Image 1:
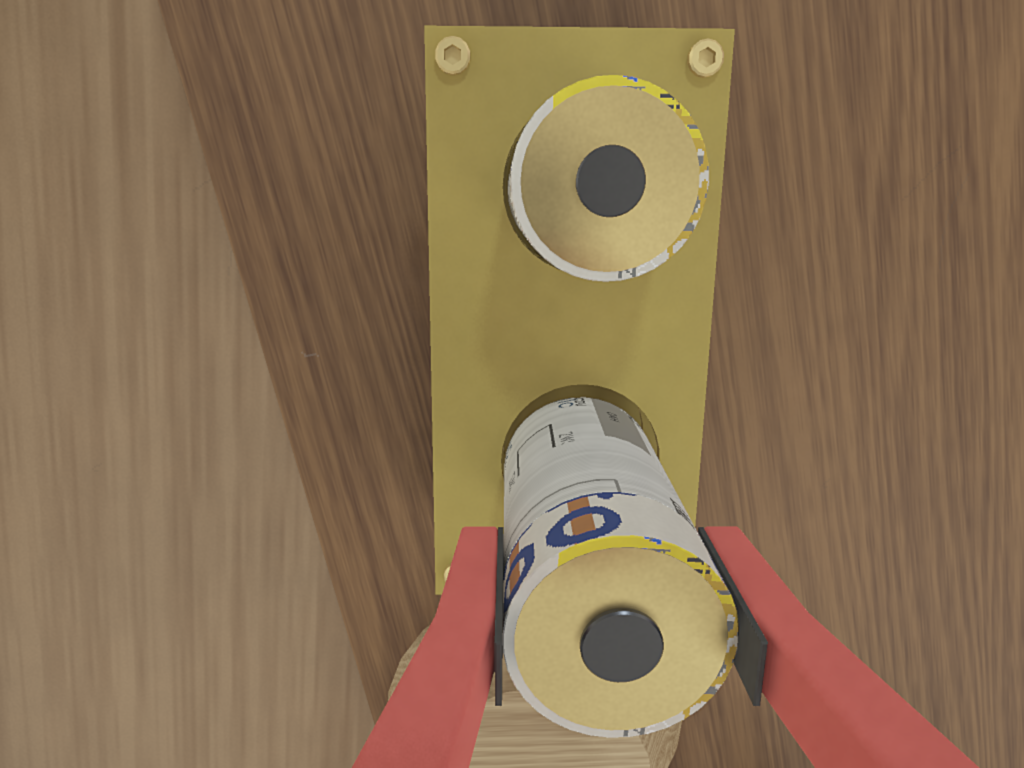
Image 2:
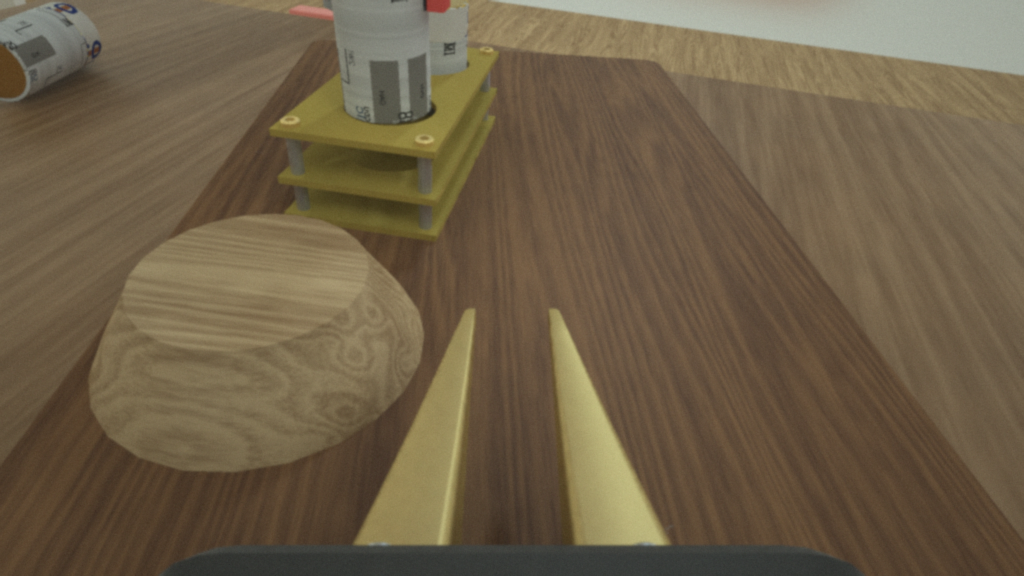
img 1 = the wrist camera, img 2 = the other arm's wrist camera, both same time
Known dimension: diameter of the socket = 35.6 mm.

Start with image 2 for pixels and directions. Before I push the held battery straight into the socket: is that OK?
Yes. It's lined up and straight, so push it straight in.
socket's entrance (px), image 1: (580, 461)
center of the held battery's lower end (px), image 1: (578, 467)
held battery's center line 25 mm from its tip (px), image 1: (591, 520)
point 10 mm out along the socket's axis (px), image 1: (585, 478)
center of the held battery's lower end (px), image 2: (388, 106)
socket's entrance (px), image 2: (390, 107)
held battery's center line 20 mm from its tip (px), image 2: (384, 53)
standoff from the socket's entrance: 0.7 mm
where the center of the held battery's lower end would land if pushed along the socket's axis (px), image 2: (388, 108)
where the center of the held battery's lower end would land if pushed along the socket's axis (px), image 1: (577, 466)
